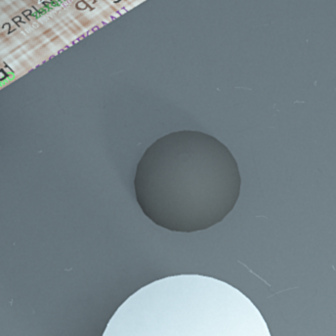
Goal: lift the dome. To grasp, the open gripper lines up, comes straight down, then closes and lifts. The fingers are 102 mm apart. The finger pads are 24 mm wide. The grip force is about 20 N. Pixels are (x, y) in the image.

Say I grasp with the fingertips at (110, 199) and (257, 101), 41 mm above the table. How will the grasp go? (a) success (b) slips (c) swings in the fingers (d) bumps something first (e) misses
e
